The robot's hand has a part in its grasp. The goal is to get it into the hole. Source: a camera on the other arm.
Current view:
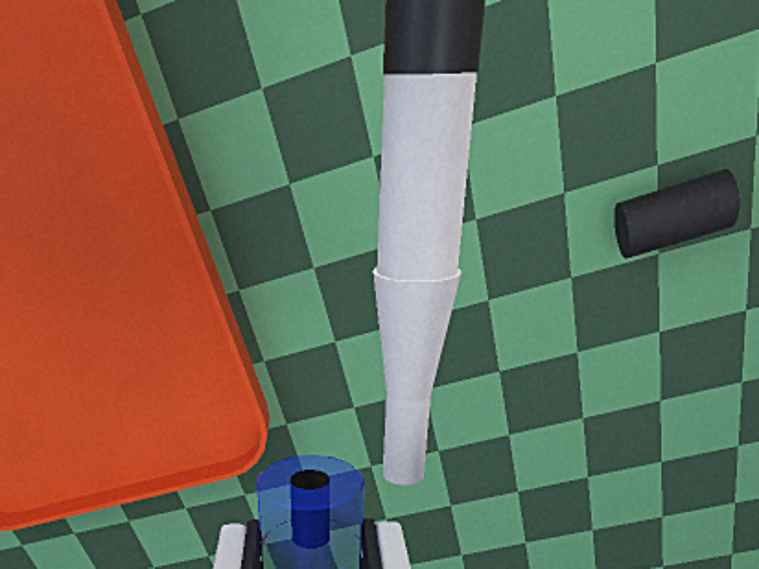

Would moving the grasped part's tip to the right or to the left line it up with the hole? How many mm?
15.1 mm left

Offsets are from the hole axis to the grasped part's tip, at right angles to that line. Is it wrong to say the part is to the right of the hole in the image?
No

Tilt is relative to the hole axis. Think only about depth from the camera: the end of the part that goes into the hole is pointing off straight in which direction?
Toward the camera

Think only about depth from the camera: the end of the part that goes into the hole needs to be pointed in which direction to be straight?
Away from the camera

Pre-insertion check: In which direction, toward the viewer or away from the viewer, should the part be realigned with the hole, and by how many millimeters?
Away from the viewer, 4.8 mm

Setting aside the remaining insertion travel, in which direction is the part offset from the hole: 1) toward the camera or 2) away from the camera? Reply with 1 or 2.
1
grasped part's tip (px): [403, 476]
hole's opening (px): [310, 479]
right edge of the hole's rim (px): [330, 479]
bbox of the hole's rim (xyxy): [290, 469, 330, 489]
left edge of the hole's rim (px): [290, 479]
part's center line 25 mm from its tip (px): [413, 316]
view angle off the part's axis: 63°
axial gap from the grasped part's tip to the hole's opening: 3.7 mm
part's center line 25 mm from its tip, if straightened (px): [414, 318]
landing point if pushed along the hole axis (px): [401, 495]
